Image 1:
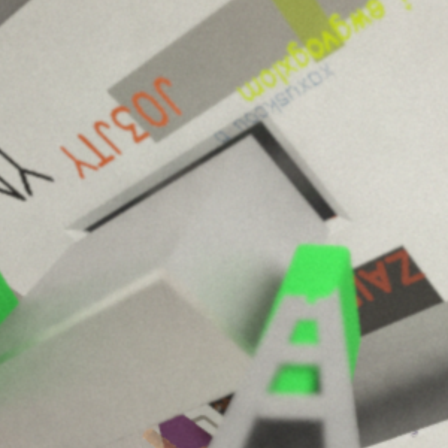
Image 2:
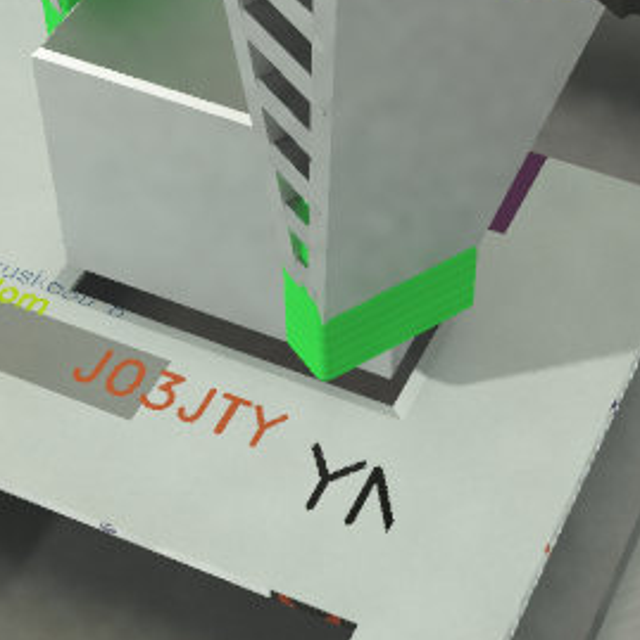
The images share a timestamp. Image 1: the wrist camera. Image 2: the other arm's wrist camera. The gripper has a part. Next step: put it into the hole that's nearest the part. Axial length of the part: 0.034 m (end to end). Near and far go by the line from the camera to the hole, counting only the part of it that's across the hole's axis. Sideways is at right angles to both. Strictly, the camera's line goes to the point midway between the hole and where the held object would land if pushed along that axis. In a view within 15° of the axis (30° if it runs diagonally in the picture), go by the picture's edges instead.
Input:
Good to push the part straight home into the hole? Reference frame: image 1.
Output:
Yes. It's lined up and straight, so guide it straight in.
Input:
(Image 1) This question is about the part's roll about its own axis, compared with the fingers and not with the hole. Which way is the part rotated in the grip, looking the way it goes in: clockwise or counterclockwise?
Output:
counterclockwise
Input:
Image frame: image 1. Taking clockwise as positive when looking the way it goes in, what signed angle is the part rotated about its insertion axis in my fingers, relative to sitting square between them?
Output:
-31.2°
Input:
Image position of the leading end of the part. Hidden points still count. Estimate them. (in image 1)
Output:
(199, 235)
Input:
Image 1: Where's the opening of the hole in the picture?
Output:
(206, 226)
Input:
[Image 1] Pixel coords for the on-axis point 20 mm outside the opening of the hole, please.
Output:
(160, 300)
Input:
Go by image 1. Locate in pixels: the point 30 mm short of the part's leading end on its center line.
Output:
(118, 363)
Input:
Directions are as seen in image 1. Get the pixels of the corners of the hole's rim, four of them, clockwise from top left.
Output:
(79, 233), (259, 122), (338, 219), (166, 307)
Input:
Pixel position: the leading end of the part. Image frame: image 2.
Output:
(262, 268)
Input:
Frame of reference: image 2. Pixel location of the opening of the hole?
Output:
(264, 284)
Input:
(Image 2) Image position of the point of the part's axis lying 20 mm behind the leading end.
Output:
(255, 145)
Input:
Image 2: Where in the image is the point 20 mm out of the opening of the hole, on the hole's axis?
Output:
(257, 164)
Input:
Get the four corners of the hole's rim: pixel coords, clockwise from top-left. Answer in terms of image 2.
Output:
(149, 179), (460, 283), (393, 402), (68, 285)
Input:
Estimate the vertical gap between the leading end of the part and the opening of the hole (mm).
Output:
3.1 mm
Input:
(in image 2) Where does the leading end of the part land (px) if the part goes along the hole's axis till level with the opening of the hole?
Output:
(263, 285)
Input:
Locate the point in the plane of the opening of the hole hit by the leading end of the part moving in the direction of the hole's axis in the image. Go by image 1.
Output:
(206, 225)
